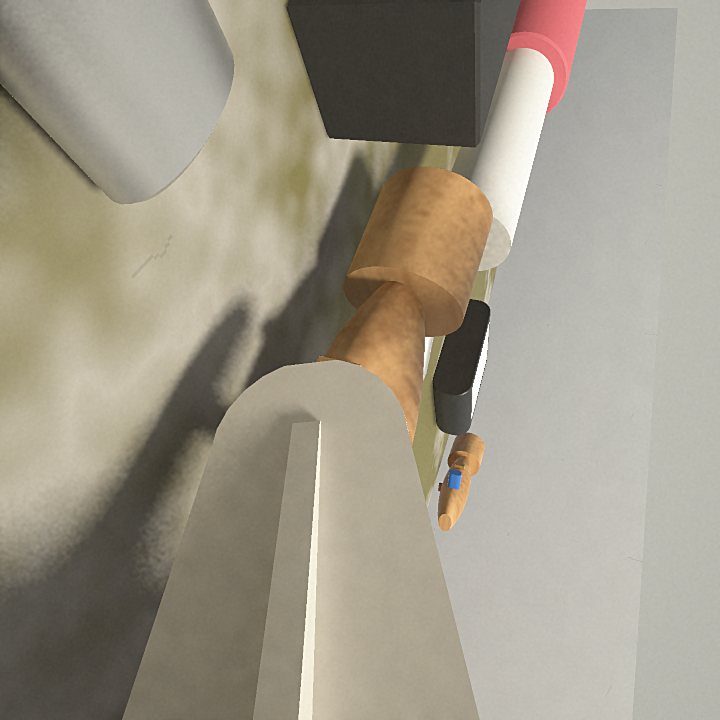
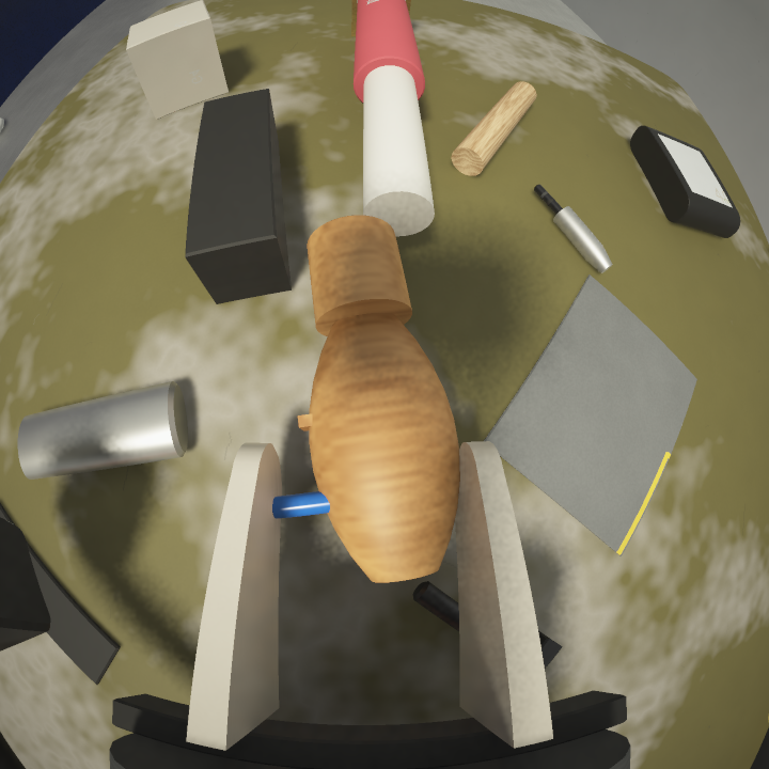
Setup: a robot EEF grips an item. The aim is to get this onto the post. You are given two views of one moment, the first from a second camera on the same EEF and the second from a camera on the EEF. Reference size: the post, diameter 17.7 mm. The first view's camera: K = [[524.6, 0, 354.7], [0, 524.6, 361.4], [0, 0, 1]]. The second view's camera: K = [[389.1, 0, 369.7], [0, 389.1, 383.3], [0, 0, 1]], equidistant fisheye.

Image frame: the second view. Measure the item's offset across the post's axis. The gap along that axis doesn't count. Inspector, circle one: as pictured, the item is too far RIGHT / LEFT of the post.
Left

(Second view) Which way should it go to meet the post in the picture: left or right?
Right

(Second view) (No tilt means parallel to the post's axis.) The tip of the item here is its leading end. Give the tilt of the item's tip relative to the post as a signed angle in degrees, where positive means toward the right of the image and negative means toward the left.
-8°

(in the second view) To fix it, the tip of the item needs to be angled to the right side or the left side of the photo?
It needs to be angled to the right side.

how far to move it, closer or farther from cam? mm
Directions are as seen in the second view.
closer, 5.0 mm

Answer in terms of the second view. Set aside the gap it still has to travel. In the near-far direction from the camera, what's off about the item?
It's too far from the camera.

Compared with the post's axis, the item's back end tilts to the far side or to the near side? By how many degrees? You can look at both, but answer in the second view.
Far side, 2°

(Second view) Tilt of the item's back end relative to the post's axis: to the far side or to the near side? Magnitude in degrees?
Far side, 2°

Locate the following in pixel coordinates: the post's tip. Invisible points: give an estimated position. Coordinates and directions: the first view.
(468, 241)

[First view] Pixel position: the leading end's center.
(435, 209)

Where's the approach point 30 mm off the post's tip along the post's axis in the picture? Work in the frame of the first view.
(433, 353)

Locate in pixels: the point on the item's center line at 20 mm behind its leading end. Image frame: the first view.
(405, 294)

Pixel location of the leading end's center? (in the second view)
(351, 241)

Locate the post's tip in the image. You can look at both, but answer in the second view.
(398, 215)

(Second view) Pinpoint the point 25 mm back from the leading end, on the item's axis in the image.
(366, 331)

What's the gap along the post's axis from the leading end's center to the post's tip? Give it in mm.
4.5 mm

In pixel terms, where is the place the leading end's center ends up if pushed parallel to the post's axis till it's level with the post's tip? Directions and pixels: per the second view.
(351, 228)

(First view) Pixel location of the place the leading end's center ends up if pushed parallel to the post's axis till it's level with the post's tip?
(441, 194)

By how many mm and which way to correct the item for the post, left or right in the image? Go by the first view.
8.5 mm right
